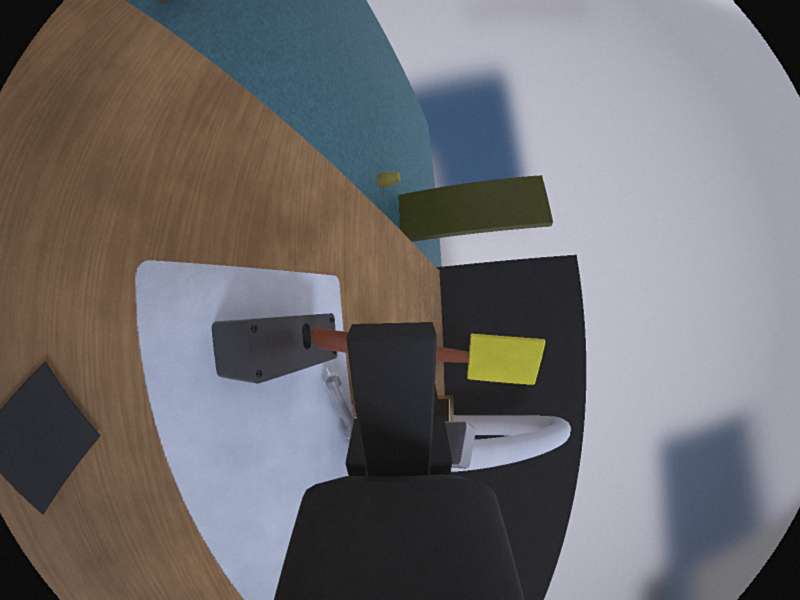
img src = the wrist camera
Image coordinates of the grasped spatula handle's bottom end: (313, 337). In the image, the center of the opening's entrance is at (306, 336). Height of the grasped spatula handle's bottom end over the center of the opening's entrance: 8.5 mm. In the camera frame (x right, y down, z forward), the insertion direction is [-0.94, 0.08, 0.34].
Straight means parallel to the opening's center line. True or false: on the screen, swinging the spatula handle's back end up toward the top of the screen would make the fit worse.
False
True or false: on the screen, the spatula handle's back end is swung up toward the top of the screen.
False
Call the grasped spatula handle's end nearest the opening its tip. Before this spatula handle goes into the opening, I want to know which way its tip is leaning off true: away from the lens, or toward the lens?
Toward the lens
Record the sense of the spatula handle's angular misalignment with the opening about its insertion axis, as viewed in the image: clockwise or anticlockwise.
anticlockwise
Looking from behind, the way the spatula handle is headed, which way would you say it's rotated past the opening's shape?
Counterclockwise.
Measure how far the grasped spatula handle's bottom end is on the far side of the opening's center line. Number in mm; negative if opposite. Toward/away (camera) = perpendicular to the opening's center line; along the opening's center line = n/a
-4
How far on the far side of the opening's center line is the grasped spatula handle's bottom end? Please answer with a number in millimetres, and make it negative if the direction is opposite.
-4
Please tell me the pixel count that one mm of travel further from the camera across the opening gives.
0.9
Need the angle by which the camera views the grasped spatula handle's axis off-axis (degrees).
55.4°
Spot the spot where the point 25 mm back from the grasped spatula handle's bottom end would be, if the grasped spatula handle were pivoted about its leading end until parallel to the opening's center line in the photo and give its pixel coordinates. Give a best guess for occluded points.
(344, 336)
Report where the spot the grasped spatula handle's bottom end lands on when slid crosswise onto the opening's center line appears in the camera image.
(316, 336)
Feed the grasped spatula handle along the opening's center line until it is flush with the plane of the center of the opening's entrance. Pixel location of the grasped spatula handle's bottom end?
(303, 337)
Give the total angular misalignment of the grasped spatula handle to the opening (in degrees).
8.5°
